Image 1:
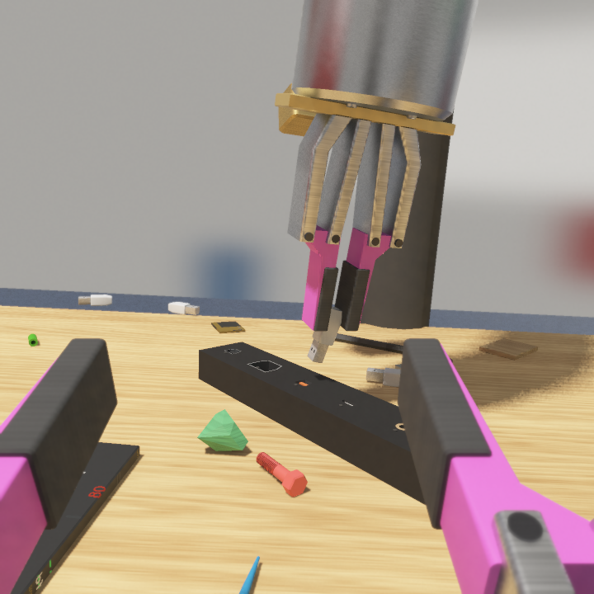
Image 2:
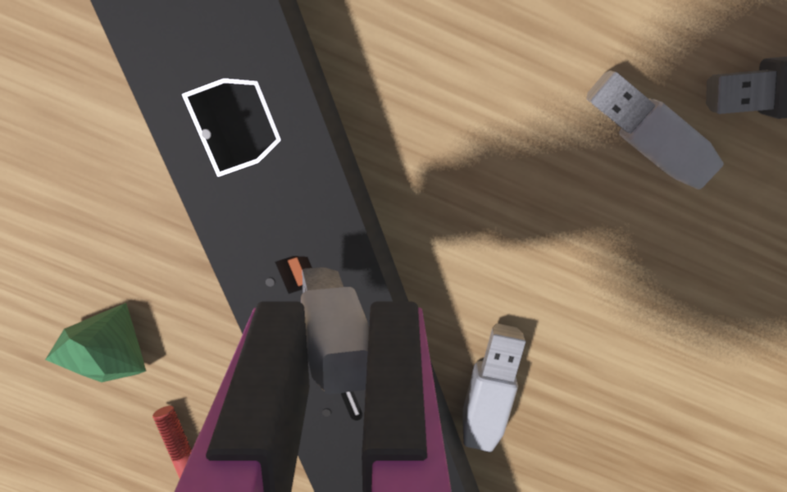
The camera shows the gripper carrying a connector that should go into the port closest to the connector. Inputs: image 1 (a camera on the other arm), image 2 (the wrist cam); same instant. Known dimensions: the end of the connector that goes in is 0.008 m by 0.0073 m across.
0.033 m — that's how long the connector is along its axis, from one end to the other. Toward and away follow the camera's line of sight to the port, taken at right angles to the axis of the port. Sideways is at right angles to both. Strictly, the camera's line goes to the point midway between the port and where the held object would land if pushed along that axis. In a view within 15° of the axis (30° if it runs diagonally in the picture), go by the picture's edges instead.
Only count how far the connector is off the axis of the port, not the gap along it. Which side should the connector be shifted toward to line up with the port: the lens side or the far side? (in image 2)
the far side

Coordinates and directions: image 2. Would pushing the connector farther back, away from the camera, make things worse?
No

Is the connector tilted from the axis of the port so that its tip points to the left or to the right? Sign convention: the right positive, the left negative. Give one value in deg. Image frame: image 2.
-17

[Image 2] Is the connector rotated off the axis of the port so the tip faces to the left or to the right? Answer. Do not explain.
left

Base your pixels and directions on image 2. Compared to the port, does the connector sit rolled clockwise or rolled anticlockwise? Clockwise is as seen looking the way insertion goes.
clockwise

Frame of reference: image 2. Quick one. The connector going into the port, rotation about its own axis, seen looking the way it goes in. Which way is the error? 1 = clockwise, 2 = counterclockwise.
1

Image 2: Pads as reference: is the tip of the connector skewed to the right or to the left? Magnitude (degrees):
left, 13°

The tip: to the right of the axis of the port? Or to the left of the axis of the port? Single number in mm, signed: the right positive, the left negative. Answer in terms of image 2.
5.6
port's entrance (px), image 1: (304, 382)
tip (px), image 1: (315, 360)
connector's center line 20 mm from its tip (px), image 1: (326, 328)
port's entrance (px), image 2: (296, 273)
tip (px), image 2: (320, 284)
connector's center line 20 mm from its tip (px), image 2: (334, 333)
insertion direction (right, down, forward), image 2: [0.05, -0.31, 0.95]
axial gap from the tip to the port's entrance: 12.4 mm
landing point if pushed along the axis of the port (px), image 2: (328, 264)
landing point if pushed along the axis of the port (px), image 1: (313, 380)
